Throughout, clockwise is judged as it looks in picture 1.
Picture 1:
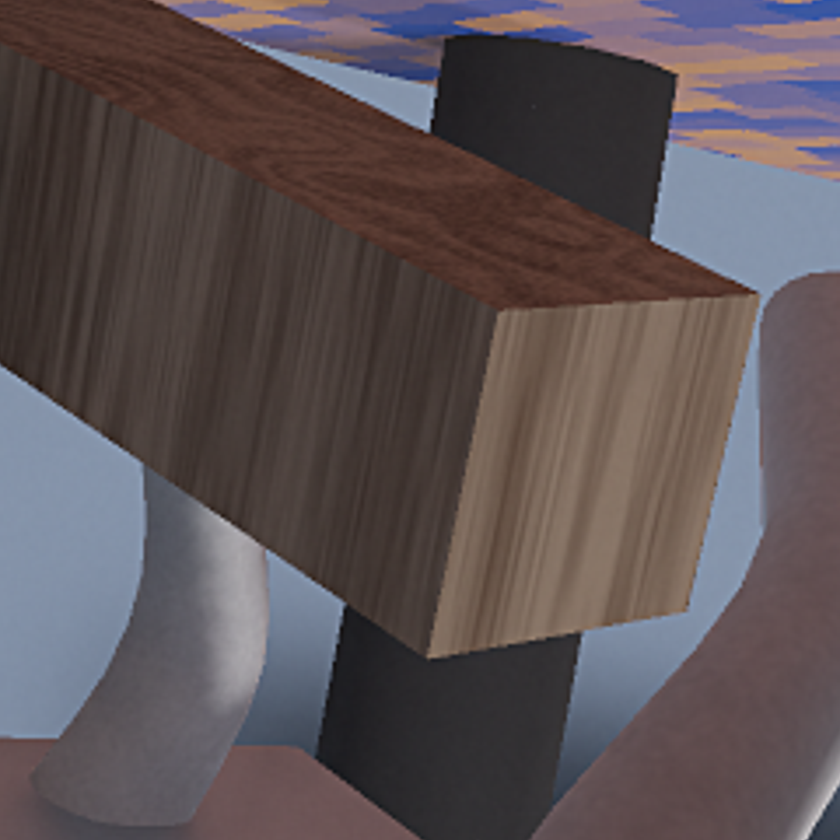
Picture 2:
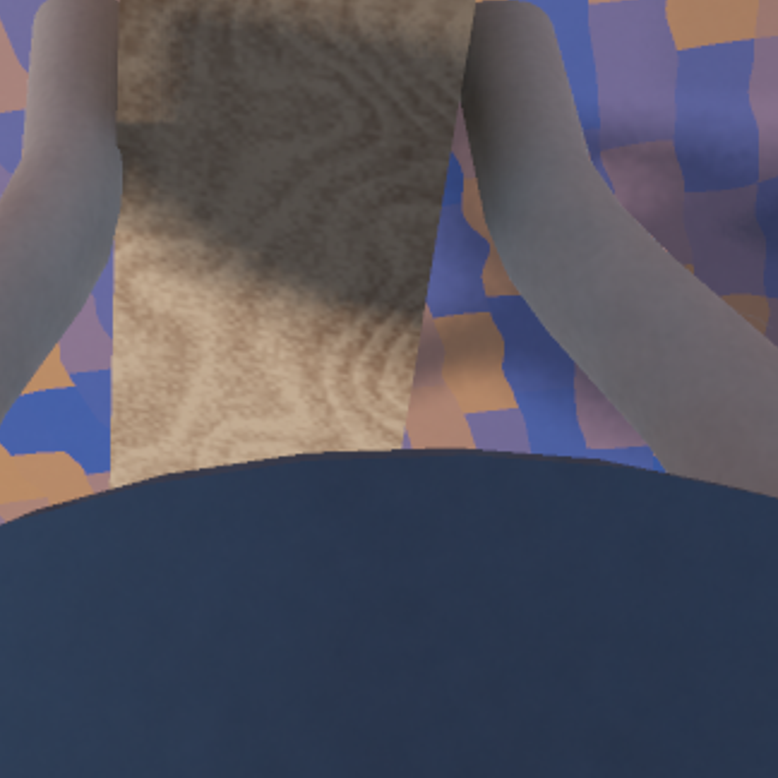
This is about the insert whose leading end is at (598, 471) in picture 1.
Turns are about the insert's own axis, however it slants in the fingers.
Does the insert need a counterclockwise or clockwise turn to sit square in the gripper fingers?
clockwise
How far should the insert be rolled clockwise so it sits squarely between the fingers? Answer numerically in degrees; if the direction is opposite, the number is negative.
12
